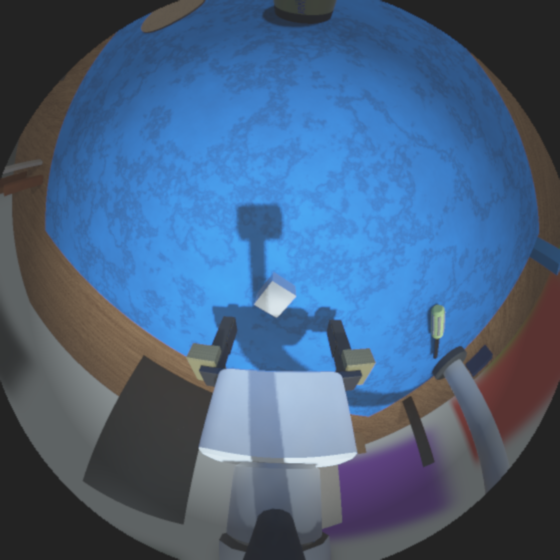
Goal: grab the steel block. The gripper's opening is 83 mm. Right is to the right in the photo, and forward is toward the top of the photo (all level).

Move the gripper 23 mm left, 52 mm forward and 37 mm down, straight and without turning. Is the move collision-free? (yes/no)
no

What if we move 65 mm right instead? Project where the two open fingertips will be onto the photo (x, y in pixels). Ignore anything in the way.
[308, 325] and [388, 323]

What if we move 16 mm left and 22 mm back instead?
[224, 339] and [307, 343]
